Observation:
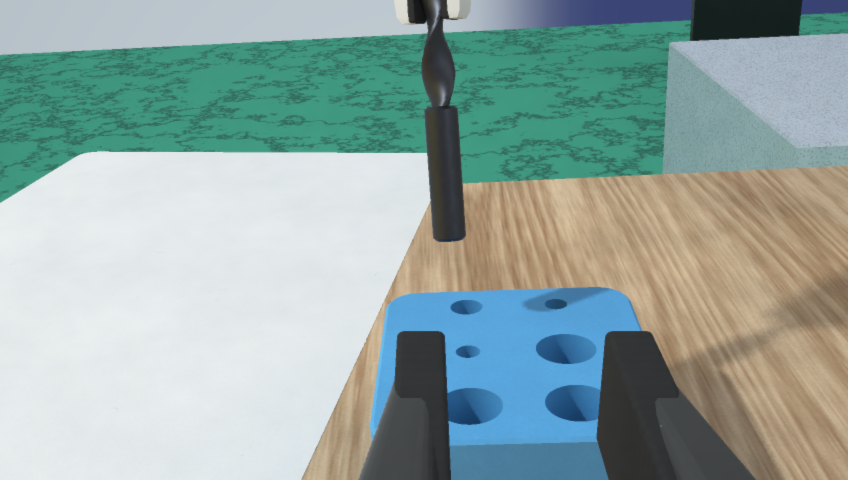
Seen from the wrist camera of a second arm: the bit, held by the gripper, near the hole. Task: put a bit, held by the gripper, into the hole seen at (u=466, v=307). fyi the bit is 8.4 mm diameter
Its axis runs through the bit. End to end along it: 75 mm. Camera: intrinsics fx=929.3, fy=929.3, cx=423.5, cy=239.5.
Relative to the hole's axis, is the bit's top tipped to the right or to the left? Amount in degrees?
1.5 deg left

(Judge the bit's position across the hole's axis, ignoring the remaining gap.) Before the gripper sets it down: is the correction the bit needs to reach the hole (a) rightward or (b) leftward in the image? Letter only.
a

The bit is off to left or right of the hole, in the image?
Left

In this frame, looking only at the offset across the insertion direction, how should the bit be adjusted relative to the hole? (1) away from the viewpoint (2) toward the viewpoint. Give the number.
1

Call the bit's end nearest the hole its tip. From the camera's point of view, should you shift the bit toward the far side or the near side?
The far side

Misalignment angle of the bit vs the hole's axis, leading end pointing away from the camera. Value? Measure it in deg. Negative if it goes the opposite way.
-15.1

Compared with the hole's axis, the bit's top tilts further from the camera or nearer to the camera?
Further
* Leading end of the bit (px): (449, 240)
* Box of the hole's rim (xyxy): [450, 299, 482, 314]
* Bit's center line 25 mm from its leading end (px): (443, 141)
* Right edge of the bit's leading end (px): (462, 239)
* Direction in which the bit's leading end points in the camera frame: [0.07, 0.99, 0.14]
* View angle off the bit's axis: 82.1 deg
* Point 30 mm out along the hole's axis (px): (462, 204)
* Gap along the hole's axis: 23.9 mm
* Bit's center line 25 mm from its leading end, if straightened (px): (445, 145)
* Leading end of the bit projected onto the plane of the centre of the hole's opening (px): (453, 323)
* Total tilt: 15.2 deg
